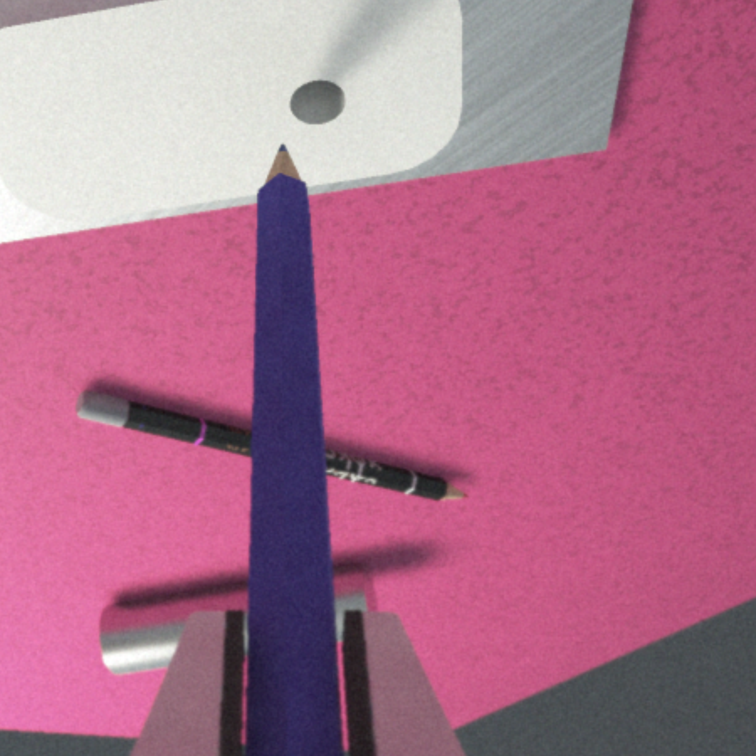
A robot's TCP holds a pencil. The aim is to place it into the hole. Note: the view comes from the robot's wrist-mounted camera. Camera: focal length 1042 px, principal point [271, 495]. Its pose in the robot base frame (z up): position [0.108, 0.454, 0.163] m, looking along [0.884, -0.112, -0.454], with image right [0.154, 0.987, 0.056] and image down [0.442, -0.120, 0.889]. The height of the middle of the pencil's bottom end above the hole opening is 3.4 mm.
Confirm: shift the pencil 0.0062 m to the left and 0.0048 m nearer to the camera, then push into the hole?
Not yet. That move goes the wrong way. Tilt the pencil's rear end 22° further from the camera, pivoting on its leading end. Shift the pencil 0.0062 m to the right and 0.0048 m nearer to the camera. Then slide it straight in.

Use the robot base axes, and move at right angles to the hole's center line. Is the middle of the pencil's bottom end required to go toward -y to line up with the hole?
no

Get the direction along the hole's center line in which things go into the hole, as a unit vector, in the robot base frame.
[0.00, 0.00, -1.00]

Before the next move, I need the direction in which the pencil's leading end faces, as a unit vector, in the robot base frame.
[0.38, -0.01, -0.92]

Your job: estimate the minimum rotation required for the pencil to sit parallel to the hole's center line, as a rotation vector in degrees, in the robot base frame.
[0, 22, 0]

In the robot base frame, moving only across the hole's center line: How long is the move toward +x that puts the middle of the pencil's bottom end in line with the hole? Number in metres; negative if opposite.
-0.0045

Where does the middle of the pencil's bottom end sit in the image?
[282, 146]

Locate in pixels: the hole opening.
[317, 102]

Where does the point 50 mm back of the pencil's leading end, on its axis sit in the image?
[286, 305]

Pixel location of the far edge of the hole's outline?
[319, 124]

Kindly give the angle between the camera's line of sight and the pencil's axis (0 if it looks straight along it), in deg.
22°

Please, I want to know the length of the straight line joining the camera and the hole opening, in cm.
17.6 cm

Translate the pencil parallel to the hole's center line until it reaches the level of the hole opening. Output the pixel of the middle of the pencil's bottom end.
[281, 130]
